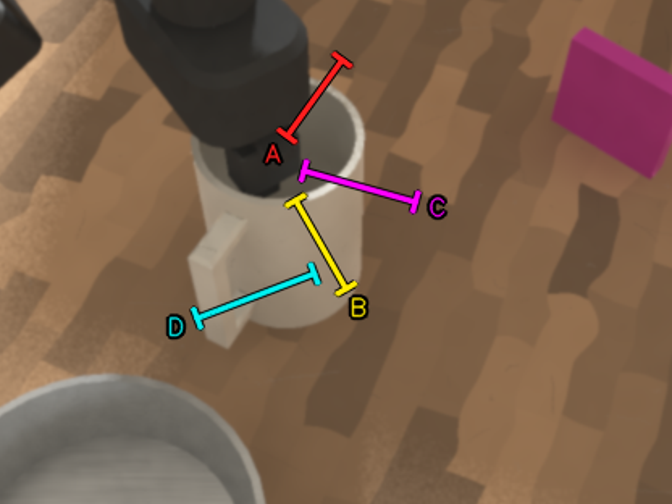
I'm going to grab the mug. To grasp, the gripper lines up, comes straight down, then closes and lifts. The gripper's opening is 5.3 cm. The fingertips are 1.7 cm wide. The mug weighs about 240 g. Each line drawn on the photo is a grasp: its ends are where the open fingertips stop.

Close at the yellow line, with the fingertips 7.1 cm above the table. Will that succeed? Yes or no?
Yes
